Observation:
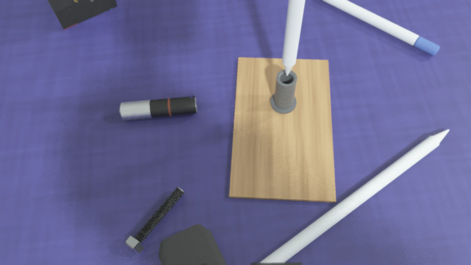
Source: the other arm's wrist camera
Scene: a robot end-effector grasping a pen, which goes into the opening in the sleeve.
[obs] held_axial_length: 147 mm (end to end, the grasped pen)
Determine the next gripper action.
It's lined up and straight, so push it straight in.
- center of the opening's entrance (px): (286, 77)
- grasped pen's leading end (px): (287, 75)
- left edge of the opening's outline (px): (279, 76)
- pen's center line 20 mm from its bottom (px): (290, 51)
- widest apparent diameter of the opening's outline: 14 px
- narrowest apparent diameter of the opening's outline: 11 px
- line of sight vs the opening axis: 36°
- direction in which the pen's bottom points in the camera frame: [0.03, 0.48, 0.87]
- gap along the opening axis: 0.2 cm
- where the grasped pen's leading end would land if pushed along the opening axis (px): (286, 77)
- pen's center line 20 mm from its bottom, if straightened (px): (290, 51)
